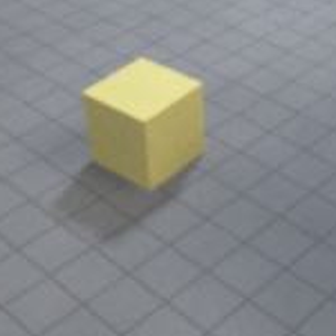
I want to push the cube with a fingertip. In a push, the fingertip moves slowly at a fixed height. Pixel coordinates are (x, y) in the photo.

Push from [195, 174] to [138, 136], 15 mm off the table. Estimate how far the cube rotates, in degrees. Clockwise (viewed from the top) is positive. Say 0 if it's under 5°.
32
